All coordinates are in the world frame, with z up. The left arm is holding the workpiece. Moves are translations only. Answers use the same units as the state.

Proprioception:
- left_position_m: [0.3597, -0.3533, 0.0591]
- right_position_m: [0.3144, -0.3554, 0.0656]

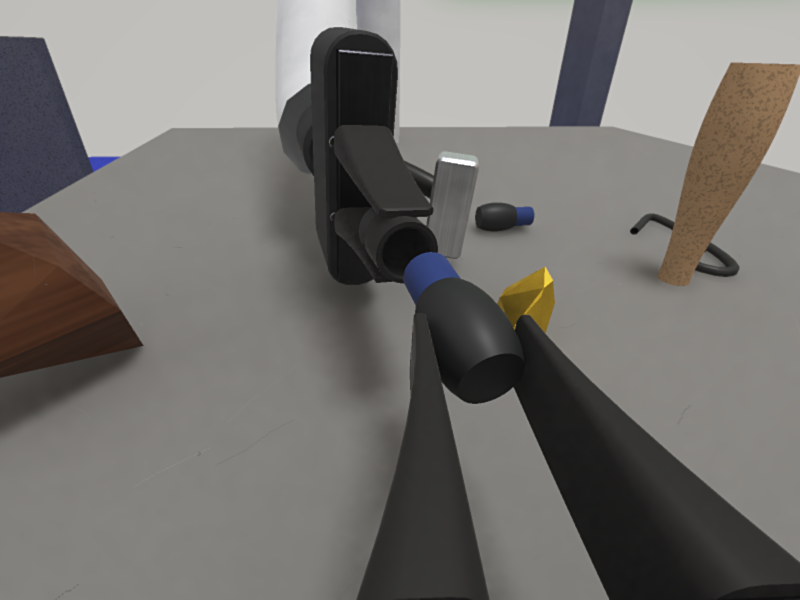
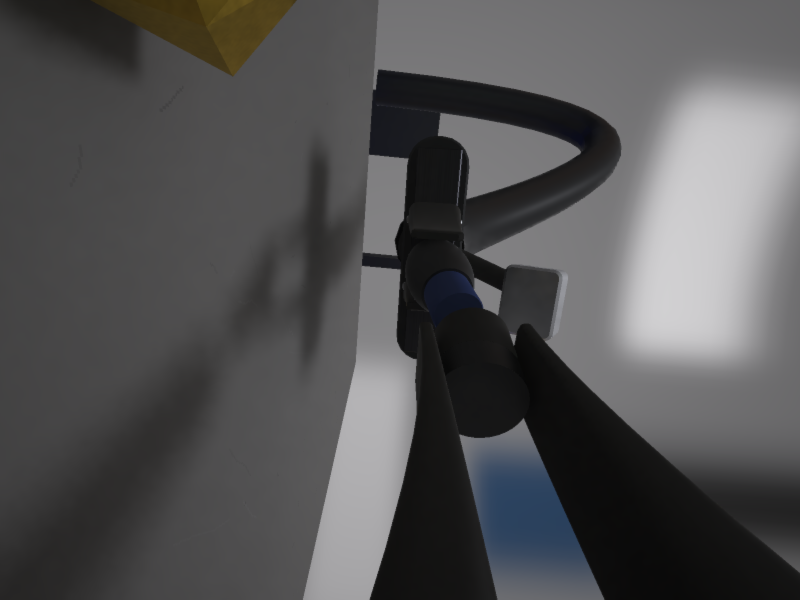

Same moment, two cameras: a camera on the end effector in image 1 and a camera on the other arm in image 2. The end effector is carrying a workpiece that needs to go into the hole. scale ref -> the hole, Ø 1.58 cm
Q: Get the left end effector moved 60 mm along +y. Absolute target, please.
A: [0.3597, -0.2933, 0.0591]
